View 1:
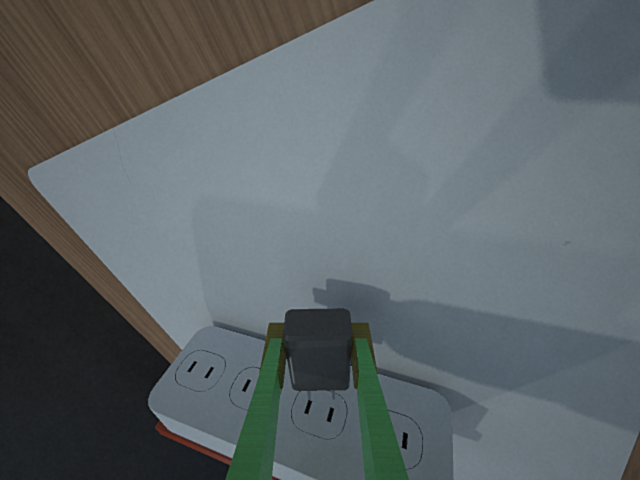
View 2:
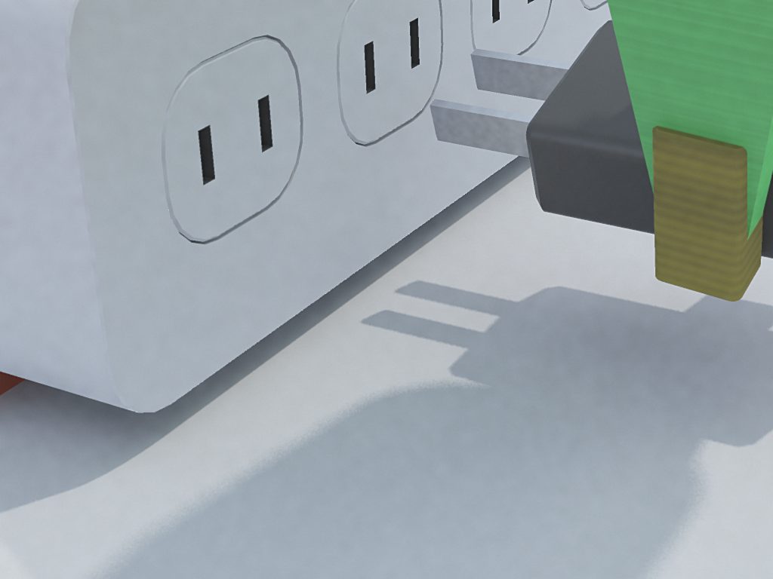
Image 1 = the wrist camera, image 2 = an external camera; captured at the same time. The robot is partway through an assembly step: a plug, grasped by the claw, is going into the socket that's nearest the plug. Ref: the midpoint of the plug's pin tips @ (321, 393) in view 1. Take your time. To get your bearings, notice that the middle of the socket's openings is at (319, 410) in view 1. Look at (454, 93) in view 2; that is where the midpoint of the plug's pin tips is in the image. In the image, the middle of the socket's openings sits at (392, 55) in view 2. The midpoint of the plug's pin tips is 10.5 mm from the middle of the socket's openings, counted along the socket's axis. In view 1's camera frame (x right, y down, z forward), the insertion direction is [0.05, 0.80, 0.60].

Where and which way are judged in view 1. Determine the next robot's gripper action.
Roll the plug 18 deg clockwise, as seen from its back end. Shift the plug 2.0 mm left and 3.9 mm closer to the camera. Then push it straight in.
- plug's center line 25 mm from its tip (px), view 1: (320, 368)
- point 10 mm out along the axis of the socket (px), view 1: (318, 402)
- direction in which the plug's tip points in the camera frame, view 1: [0.04, 0.81, 0.59]
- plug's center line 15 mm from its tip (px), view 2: (548, 109)
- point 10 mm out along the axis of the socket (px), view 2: (452, 63)
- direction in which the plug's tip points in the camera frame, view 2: [-0.85, -0.21, 0.48]
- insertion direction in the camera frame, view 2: [-0.85, -0.20, 0.49]
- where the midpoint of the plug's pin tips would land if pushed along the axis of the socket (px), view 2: (392, 84)
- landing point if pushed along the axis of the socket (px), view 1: (322, 402)
